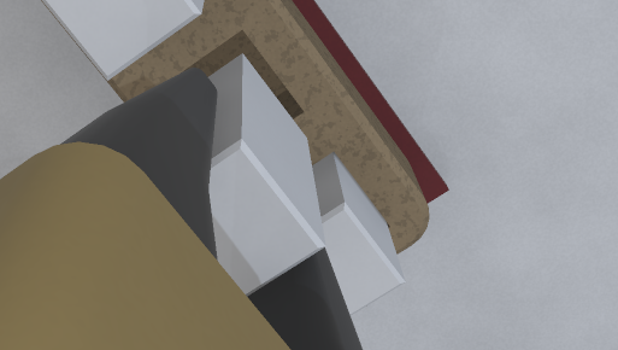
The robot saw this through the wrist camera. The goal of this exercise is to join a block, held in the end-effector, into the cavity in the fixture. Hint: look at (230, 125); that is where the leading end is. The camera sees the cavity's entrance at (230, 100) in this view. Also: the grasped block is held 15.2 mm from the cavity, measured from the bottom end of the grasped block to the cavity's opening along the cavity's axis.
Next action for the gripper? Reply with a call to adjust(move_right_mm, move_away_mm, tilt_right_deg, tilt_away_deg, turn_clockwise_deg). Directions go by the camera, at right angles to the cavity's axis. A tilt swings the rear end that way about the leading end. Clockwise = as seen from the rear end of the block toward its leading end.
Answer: adjust(-0.2, 0.2, 0, 0, 0)
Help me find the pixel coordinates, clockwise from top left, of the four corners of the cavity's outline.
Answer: (156, 89), (242, 29), (304, 111), (219, 168)
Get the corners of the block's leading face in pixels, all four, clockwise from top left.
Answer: (159, 114), (241, 57), (300, 135), (219, 189)
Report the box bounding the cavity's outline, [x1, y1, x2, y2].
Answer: [156, 29, 304, 168]
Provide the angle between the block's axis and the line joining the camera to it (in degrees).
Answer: 21°
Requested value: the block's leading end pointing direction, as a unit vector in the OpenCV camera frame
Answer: [0.00, -0.30, 0.95]
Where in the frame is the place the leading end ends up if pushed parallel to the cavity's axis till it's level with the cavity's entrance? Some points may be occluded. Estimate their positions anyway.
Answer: (231, 100)
